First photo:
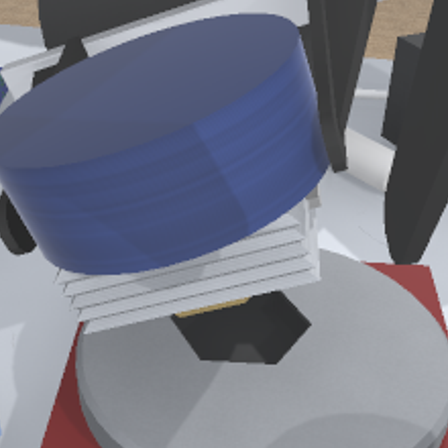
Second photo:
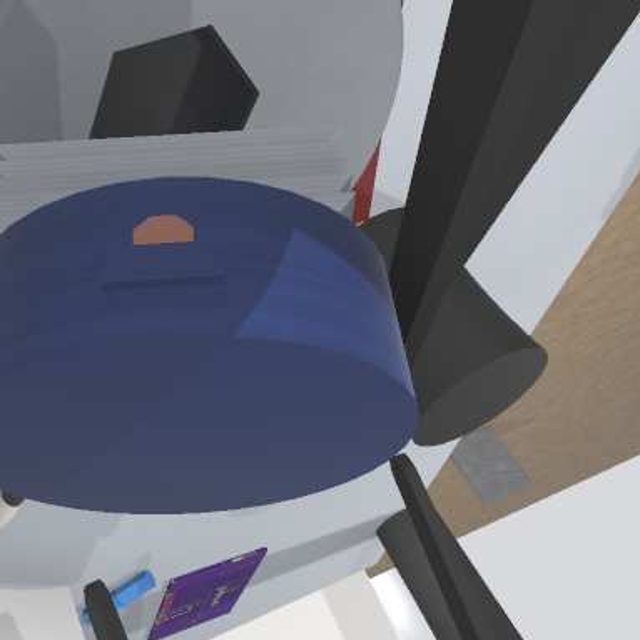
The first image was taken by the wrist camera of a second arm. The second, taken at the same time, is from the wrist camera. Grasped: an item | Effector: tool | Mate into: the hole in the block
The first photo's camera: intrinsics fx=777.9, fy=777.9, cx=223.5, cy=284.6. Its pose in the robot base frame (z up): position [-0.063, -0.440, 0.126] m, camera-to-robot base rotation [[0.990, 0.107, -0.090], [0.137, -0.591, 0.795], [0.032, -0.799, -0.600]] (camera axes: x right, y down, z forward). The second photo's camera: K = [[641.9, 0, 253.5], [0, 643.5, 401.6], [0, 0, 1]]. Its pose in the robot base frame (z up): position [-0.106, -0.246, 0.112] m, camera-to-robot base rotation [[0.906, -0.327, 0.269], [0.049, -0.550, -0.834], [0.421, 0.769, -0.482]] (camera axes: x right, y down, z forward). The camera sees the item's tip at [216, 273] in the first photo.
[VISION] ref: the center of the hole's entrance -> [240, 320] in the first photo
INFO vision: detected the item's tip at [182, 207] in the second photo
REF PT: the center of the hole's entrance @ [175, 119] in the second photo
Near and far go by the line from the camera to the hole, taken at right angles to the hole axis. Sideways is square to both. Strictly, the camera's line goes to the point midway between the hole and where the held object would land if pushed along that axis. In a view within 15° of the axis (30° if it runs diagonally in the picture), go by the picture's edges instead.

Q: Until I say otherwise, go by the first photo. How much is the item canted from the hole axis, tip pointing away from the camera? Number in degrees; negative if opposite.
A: 1

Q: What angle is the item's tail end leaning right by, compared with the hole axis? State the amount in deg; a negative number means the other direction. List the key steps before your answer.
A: Tip at [216, 273]
30 mm back along its center line: [161, 146]
If it were straight, that would be at [220, 137]
The difference has a component of 59.3 px left
At about 5.59 px/mm, that's 59.3 / 5.59 = 10.6 mm
Its tail end leans asin(10.6 / 30) = 21° that way, so its tip points right
So: -21

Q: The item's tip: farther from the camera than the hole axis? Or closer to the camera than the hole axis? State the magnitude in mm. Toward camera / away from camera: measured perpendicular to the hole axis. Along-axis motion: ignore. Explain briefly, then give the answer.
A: The first photo: tip at [216, 273], hole at [240, 320]
The second photo: tip at [182, 207], hole at [175, 119]
Let g be the gap along the axis, d the offset away from the first photo's camera, and s the offset to the right in the first photo
s ≈ -5.5 mm
In the first photo it looks 9.3 mm out along the axis: 0.77 g + 0.63 d + 0.01 s = 9.3
In the second photo it looks 10.9 mm out along the axis: 0.61 g - 0.74 d + 0.28 s = 10.9
Solving: g = 15.5 mm, d = -4.1 mm
So: closer, 4.1 mm
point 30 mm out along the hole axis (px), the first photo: [247, 201]
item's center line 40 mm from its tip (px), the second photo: [188, 431]
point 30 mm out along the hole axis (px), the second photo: [250, 235]
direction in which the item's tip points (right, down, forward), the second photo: [-0.07, -0.87, 0.49]
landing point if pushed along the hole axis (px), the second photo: [149, 150]
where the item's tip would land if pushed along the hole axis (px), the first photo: [214, 331]

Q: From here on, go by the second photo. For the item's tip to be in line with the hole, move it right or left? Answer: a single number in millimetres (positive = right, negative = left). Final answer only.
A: 6.5

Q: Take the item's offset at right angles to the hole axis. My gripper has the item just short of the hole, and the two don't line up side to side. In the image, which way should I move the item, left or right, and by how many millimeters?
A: Right, 6.5 mm
